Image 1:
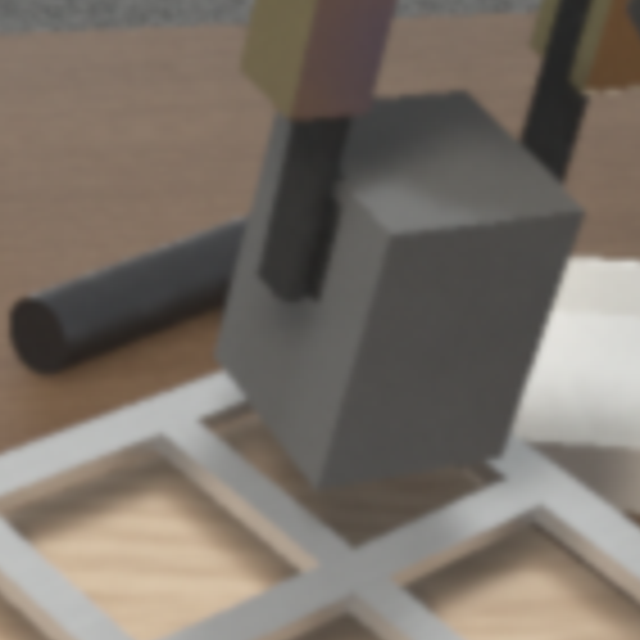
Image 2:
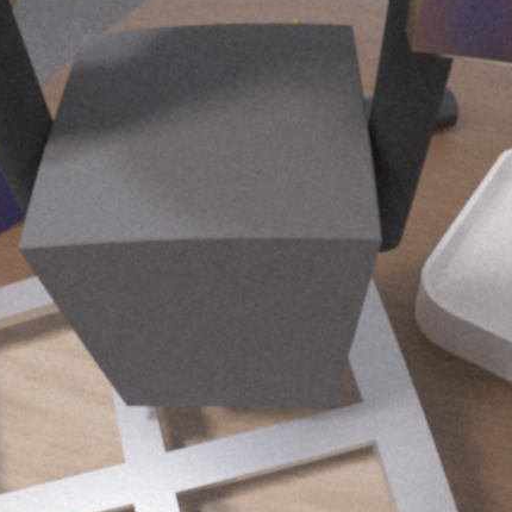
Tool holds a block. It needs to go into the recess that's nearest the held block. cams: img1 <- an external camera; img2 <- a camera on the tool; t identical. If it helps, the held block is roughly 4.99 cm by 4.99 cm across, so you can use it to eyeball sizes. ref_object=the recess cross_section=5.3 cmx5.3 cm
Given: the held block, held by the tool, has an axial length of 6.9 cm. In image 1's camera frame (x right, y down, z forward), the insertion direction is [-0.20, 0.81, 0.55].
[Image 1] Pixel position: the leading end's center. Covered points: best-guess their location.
[356, 407]
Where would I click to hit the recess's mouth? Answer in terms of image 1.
[352, 449]
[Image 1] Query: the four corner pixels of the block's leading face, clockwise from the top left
[213, 357], [393, 332], [502, 459], [316, 491]
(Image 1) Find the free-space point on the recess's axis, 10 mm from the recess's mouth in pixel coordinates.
[362, 415]
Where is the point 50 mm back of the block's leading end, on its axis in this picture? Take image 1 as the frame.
[408, 230]
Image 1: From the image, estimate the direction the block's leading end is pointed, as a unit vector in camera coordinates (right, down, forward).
[-0.20, 0.81, 0.56]
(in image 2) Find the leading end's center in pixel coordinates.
[231, 313]
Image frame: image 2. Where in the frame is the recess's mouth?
[240, 337]
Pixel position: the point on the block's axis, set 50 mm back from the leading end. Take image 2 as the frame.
[214, 186]
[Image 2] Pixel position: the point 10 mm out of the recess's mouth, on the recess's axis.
[238, 320]
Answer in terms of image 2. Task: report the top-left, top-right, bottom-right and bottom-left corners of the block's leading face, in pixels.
[145, 236], [326, 234], [333, 406], [127, 407]
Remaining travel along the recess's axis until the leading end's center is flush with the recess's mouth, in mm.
11.8 mm
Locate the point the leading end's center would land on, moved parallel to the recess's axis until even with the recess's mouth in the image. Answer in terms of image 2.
[234, 334]
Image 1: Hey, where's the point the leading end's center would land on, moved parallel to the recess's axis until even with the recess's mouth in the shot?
[344, 447]
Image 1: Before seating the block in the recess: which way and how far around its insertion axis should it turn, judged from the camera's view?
counterclockwise 15°
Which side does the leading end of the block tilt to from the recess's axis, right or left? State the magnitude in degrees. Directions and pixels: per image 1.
0°
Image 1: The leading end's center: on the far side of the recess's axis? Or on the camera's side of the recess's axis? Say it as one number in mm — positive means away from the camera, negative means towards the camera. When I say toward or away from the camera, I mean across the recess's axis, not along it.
-0.4
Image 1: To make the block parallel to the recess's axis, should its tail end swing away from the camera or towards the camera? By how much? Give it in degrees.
away, 1°
